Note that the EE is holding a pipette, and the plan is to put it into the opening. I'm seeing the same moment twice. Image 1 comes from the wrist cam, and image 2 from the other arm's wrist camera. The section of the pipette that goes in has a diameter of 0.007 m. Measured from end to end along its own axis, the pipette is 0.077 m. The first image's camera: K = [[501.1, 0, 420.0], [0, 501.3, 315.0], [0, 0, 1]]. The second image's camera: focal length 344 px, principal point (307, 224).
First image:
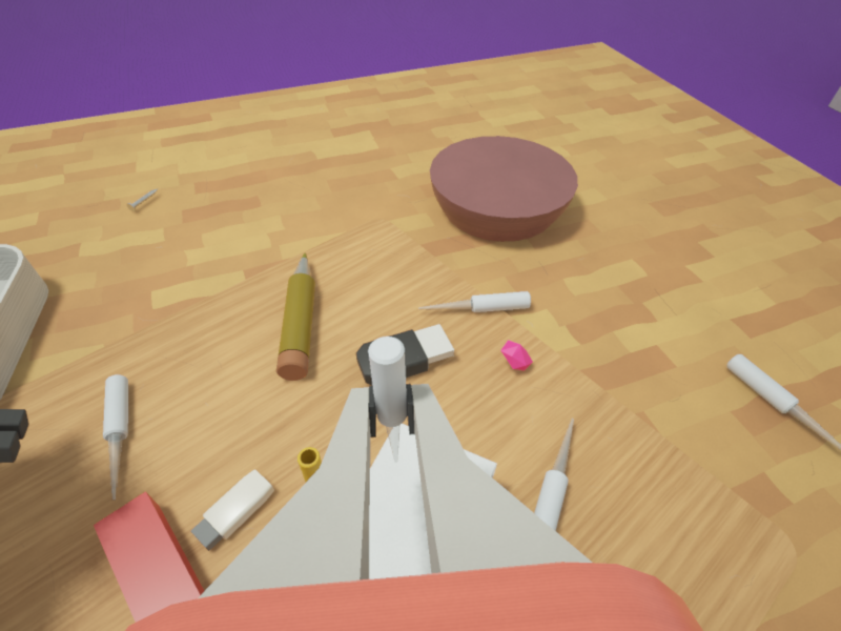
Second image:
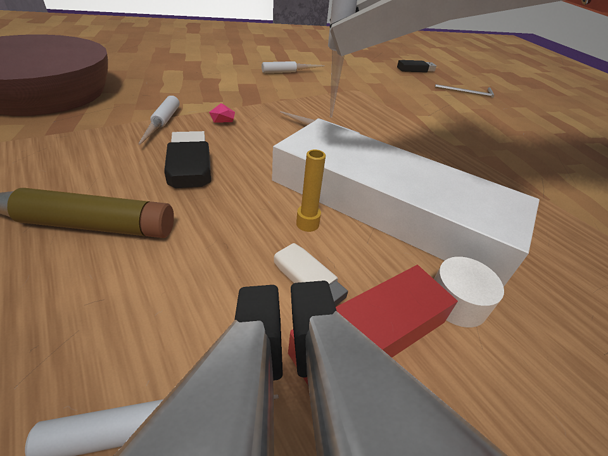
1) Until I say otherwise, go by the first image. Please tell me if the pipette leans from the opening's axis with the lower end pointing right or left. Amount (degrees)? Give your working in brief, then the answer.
Lower end at (396, 461)
50 mm back along its center line: (390, 396)
If it were straight, that would be at (393, 398)
The difference has a component of 1.8 px left
At about 2.75 px/mm, that's 1.8 / 2.75 = 0.7 mm
Its rear end leans asin(0.7 / 50) = 1° that way, so its lower end points right
So: 1° right

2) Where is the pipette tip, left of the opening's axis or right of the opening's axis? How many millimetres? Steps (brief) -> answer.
Lower end at (396, 461), opening at (308, 456)
Gap along the axis ≈ 3.2 mm
Pushed straight in, it lands at (396, 464)
Its miss has a component of 84.9 px right
Scale that way ≈ 2.3 px/mm
Offset = 84.9 / 2.3 = 36.9 mm
So: 36.9 mm right

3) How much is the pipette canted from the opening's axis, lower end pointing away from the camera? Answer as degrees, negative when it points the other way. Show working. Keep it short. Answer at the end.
Lower end at (396, 461)
50 mm back along its center line: (390, 396)
If it were straight, that would be at (393, 398)
The difference has a component of 3.2 px away from the camera
At about 2.35 px/mm, that's 3.2 / 2.35 = 1.4 mm
Its rear end leans asin(1.4 / 50) = 2° that way, so its lower end points toward the camera
So: -2

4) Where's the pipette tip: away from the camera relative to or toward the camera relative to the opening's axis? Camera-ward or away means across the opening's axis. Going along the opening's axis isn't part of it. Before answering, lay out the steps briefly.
The first image: lower end at (396, 461), opening at (308, 456)
The second image: lower end at (330, 117), opening at (316, 153)
Let g be the gap along the axis, d the offset away from the first image's camera, and s the offset to the right in the first image
s ≈ 37.0 mm
In the first image it looks -15.6 mm out along the axis: 0.48 g + 0.87 d - 0.14 s = -15.6
In the second image it looks 22.0 mm out along the axis: 0.87 g - 0.1 d + 0.48 s = 22.0
Solving: g = 3.3 mm, d = -13.8 mm
So: toward

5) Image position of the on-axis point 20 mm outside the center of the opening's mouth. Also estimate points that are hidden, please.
(301, 434)

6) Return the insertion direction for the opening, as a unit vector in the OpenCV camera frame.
[-0.01, 0.67, 0.74]

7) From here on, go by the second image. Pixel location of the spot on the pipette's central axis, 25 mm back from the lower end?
(336, 73)

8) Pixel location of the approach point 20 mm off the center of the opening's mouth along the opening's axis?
(320, 116)

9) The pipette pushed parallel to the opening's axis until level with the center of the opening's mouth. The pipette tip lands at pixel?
(330, 122)

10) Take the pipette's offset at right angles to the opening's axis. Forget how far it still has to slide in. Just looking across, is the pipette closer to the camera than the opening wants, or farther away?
farther away

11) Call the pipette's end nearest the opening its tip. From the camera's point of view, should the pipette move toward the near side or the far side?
Toward the near side.

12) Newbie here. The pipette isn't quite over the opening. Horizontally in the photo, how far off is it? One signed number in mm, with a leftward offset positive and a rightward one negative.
-5.3 mm
